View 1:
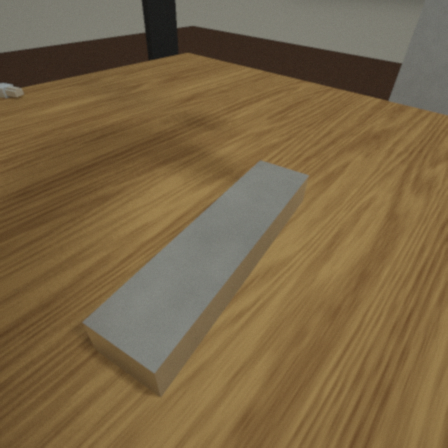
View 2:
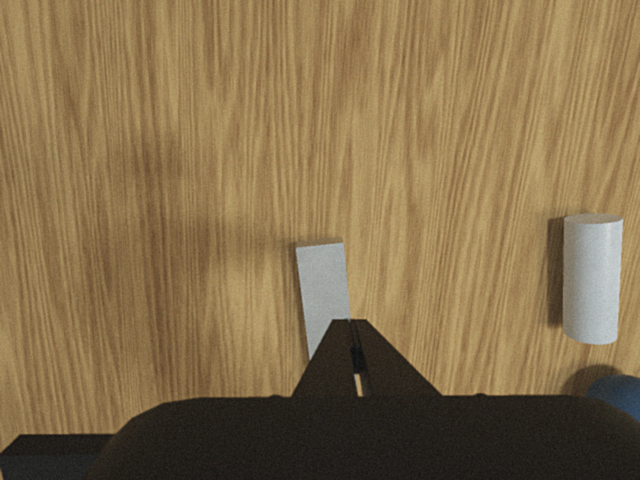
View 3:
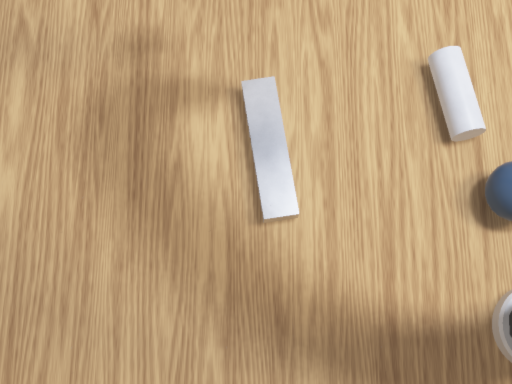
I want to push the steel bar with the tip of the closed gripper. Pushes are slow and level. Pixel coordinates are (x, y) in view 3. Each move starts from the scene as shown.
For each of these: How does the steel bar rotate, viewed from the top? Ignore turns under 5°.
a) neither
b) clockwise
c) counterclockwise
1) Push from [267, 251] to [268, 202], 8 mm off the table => a
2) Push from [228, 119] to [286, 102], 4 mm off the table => b
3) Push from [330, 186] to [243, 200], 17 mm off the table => b
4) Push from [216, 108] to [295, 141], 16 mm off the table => b
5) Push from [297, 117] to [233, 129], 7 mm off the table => c
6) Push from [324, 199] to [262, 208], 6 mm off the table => b
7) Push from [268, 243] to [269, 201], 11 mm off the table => a
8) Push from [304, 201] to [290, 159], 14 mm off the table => a
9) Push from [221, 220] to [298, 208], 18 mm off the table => c
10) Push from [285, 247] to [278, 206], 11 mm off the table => a
